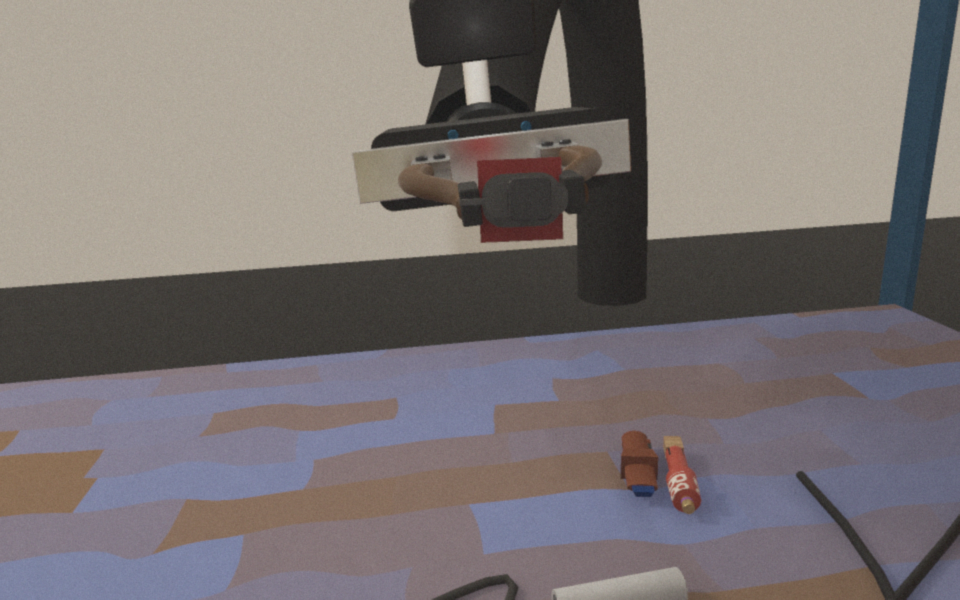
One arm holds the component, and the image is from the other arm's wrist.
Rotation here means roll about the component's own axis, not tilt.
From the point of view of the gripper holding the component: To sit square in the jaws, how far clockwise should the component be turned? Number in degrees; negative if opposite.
4

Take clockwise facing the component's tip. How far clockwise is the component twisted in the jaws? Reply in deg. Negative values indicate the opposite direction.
4
